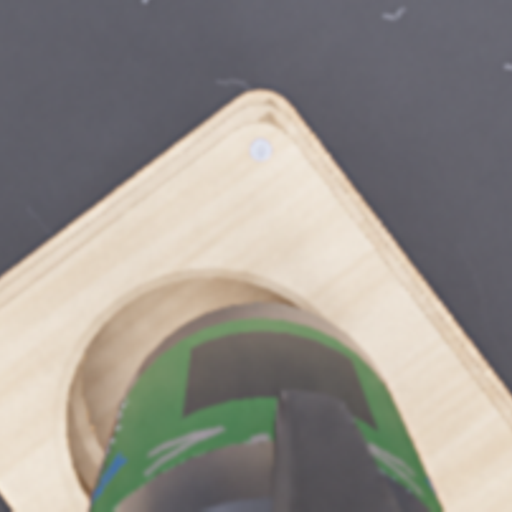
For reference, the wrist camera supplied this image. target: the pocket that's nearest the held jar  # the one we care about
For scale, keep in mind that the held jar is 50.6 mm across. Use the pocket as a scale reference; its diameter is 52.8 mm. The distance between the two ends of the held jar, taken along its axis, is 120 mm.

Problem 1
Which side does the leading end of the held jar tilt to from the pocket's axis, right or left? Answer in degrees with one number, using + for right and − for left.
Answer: -1.3

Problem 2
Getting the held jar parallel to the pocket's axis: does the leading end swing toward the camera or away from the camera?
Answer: toward
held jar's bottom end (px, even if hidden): [257, 448]
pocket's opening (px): [210, 426]
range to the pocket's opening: 26.6 cm
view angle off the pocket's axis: 20.7°
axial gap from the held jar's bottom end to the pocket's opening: 6.5 mm
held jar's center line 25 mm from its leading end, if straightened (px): [256, 510]
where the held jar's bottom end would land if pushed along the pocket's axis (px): [258, 434]
